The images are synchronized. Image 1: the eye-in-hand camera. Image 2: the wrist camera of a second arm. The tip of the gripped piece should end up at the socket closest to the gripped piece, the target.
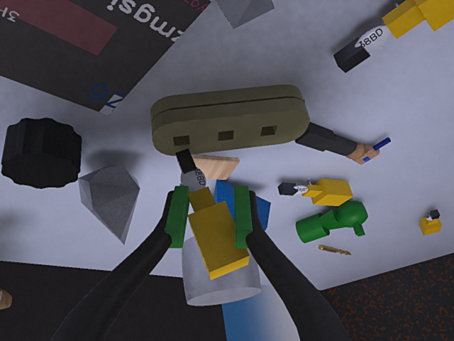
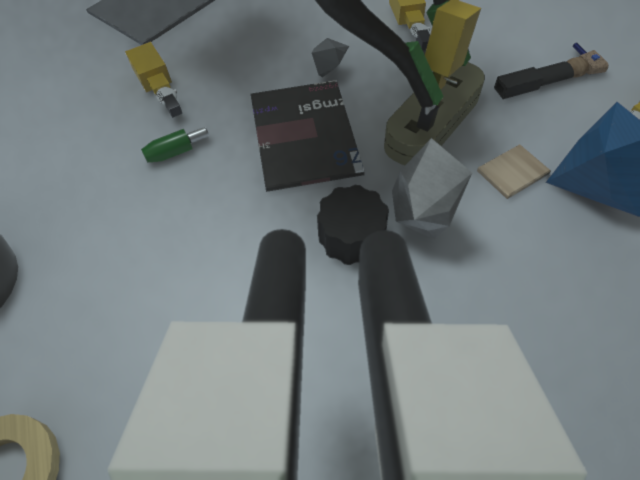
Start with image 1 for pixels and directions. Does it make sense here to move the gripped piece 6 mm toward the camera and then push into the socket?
Not yet. Tilt the gripped piece's back end 13° left, pivoting on its tip. Turn it 2° clockwise, as seen from its back end. Then make that move, and guide it straight in.
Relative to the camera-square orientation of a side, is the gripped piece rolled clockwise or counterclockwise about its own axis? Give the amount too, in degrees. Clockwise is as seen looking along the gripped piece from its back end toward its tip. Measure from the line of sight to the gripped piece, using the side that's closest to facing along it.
Unclear from this view: probably between 10° clockwise and 20° counterclockwise. I'd look again from closer, or from another side.
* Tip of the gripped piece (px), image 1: (182, 154)
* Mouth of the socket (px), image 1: (181, 140)
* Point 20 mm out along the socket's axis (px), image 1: (186, 179)
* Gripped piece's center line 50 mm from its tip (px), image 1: (223, 253)
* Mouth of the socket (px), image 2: (413, 126)
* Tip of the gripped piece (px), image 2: (424, 126)
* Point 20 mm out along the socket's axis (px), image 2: (419, 94)
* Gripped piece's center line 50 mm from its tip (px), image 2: (454, 23)
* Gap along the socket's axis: 3 mm
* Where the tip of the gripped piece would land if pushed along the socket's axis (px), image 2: (423, 131)
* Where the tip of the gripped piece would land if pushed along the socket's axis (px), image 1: (181, 148)
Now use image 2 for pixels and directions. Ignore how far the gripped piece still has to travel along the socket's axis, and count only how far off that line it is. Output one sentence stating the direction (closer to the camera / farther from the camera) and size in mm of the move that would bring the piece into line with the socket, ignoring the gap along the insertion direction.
Move it 3 mm farther from the camera.
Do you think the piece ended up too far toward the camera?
Yes
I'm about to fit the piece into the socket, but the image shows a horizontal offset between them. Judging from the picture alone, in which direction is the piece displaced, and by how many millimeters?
Right, 5 mm.
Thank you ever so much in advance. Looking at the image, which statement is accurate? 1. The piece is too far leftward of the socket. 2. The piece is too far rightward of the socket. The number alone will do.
2
